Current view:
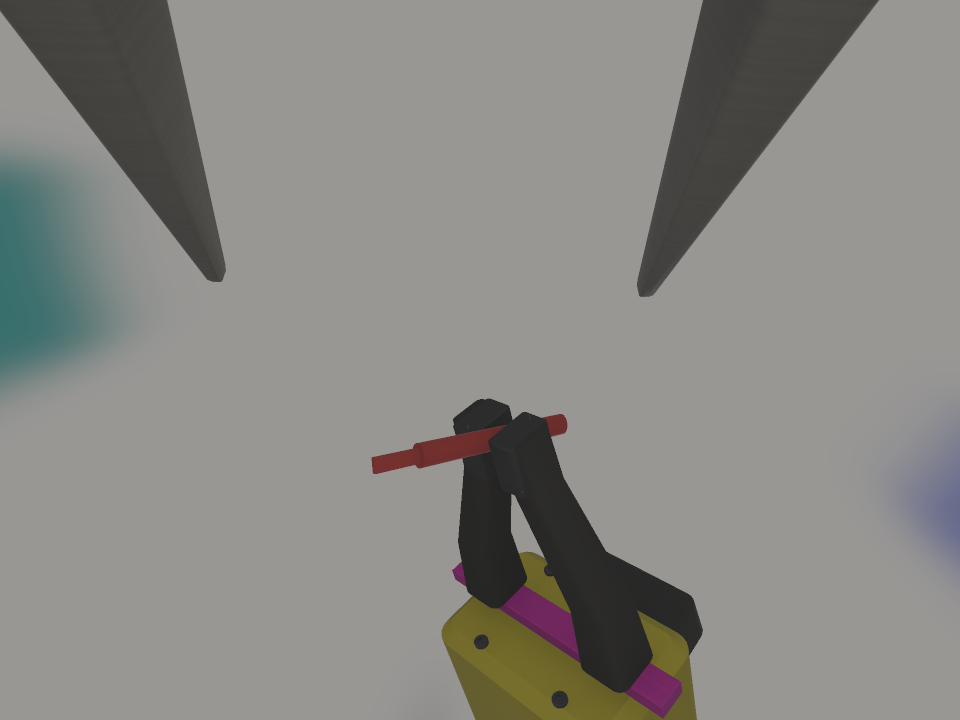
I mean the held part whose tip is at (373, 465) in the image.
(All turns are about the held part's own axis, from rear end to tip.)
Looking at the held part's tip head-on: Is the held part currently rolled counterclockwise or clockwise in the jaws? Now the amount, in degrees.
15.9° counterclockwise
